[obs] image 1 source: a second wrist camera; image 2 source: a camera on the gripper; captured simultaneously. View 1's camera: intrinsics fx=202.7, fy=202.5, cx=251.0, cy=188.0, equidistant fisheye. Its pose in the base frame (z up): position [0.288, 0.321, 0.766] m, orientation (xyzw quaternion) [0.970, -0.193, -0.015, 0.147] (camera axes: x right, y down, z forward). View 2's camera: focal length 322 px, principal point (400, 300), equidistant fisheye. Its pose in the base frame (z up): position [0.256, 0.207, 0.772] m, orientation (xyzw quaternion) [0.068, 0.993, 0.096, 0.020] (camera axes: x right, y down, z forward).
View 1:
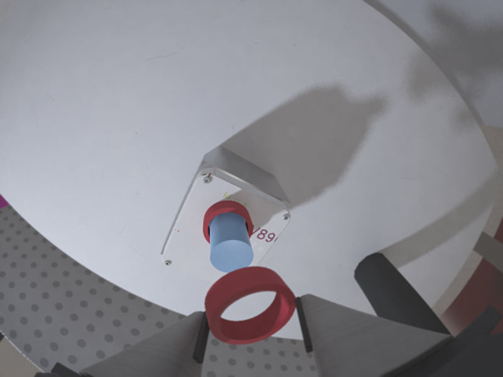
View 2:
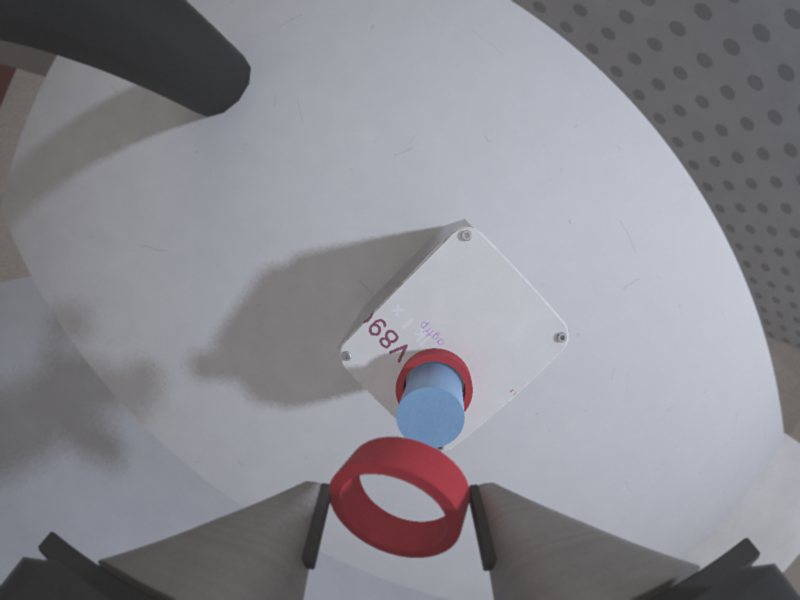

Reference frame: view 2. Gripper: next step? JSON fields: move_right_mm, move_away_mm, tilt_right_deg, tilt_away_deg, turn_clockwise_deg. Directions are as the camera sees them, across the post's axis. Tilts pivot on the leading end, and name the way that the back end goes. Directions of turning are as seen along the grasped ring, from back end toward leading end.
{"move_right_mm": 3.0, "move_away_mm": -5.1, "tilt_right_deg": 11, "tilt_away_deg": -7, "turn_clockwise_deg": 0}
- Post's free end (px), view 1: (231, 257)
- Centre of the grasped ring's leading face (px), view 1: (245, 299)
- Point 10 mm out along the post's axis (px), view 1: (234, 271)
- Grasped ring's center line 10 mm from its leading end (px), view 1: (254, 317)
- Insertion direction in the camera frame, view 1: [-0.17, -0.37, 0.91]
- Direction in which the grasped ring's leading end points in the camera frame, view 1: [-0.33, -0.22, 0.92]
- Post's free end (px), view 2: (430, 419)
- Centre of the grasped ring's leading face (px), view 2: (406, 487)
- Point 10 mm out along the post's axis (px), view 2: (428, 433)
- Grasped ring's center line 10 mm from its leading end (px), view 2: (392, 514)
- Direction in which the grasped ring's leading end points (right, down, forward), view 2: [0.34, -0.17, 0.93]
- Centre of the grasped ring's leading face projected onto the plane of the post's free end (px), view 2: (418, 430)
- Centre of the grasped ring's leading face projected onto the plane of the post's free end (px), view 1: (236, 249)

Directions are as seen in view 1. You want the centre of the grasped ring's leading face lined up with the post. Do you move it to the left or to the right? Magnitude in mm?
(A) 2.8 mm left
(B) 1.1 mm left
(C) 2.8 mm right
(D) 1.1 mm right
A

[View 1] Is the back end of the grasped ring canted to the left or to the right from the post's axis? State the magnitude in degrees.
Right, 10 deg

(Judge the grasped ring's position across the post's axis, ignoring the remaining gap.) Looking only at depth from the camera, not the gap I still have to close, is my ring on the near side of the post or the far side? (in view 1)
It's on the near side.
